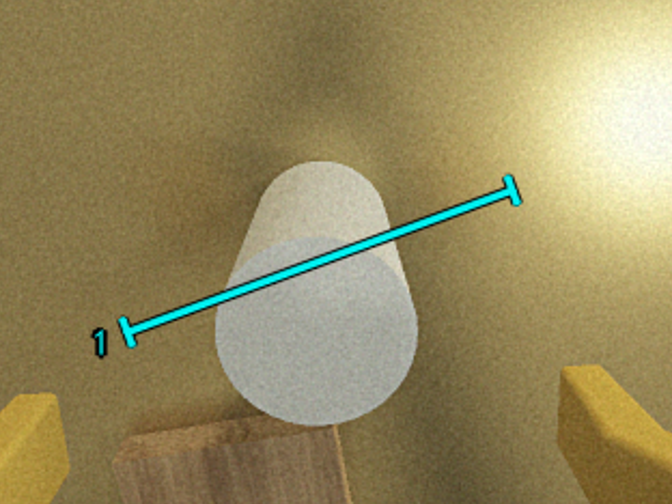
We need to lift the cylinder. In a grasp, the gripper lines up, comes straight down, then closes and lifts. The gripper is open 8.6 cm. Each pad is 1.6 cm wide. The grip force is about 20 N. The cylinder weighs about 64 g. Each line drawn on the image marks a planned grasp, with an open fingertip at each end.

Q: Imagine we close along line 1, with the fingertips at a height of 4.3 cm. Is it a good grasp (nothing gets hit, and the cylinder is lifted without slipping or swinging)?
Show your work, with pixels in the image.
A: Open fingertips: [127, 332] and [512, 190]
Way in: clear.
The fingers overlap it by 3.3 cm from their tips.
Width at the pads: 3.4 cm
Once gripped, the pads press on it head-on.
Weight: about 64 g
Center of mass: [319, 269], 0.3 cm horizontally from the middle of where it's gripped
The pads can hold that.
Answer: Yes.
